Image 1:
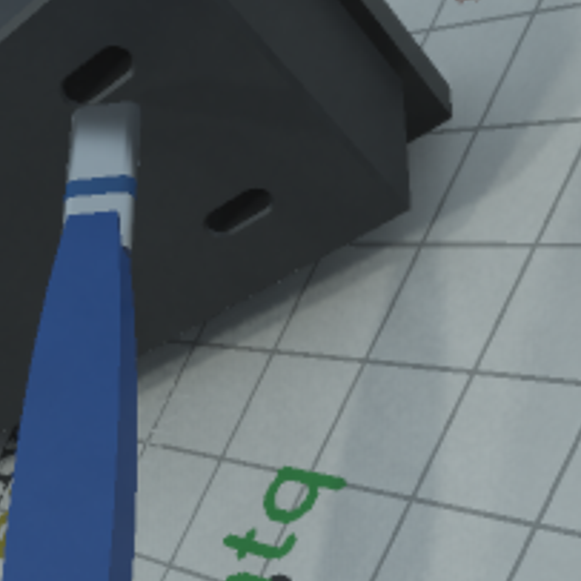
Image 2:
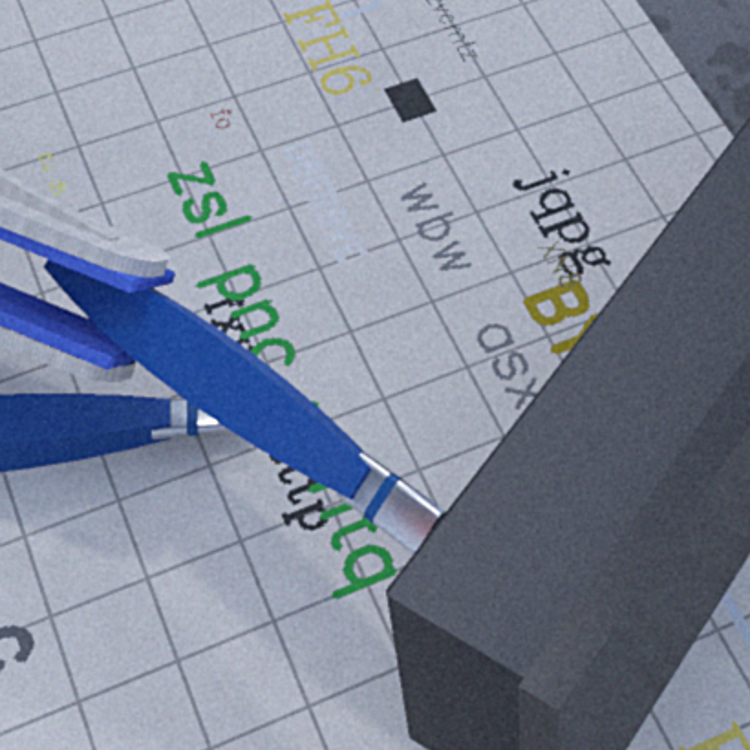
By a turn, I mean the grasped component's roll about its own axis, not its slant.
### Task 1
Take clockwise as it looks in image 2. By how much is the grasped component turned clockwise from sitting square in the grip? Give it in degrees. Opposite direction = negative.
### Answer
16
